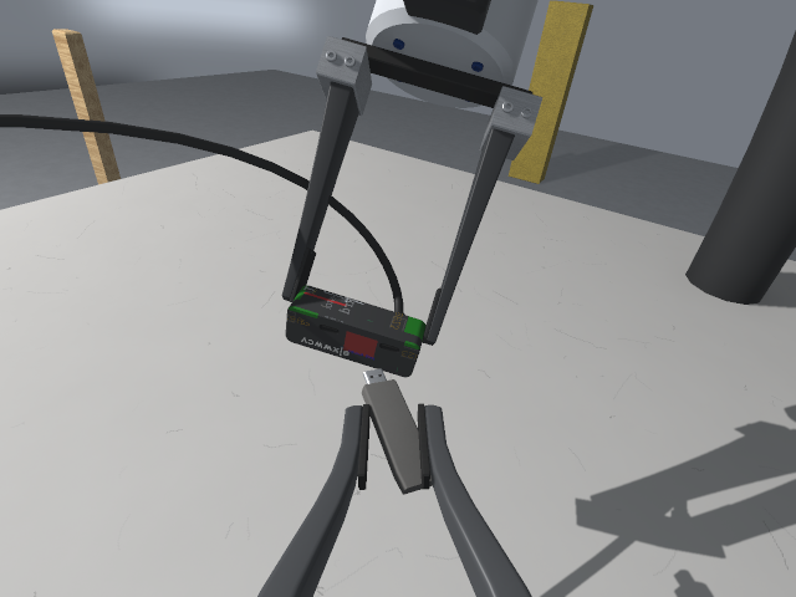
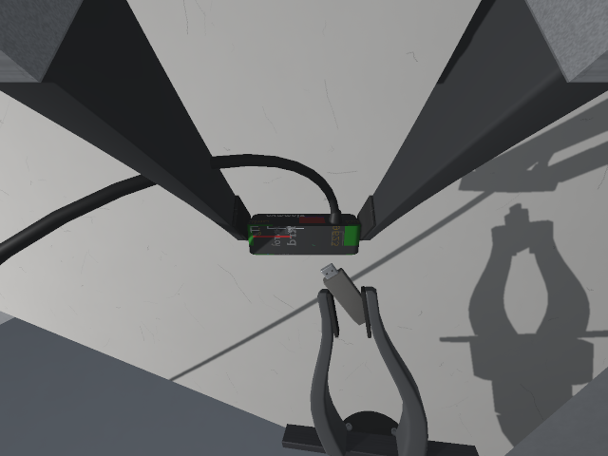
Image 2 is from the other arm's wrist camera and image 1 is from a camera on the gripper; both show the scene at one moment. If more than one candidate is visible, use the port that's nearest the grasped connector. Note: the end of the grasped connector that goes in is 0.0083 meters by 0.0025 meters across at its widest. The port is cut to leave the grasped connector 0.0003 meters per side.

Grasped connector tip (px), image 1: (372, 371)
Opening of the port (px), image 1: (389, 348)
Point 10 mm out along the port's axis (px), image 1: (383, 364)
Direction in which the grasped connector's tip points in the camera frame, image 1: [-0.37, -0.68, 0.63]
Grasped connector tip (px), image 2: (326, 267)
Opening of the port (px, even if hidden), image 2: (334, 250)
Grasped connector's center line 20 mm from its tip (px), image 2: (343, 290)
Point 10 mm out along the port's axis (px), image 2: (333, 266)
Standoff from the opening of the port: 12.3 mm
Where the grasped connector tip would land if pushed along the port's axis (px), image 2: (326, 247)
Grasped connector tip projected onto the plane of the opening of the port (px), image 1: (379, 350)
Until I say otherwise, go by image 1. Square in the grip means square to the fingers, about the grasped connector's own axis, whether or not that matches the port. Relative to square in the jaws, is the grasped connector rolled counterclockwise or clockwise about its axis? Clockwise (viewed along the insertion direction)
Clockwise
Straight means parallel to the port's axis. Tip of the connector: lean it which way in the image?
Right
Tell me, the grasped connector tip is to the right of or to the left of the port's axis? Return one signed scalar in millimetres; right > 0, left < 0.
-3.4
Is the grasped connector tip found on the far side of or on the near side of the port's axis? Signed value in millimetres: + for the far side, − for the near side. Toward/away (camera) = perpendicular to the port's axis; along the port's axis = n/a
+3.2
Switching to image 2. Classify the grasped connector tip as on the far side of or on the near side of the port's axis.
Far side
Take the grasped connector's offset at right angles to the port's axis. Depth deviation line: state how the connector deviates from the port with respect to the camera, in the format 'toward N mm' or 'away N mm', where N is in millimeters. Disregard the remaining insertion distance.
away 2.6 mm
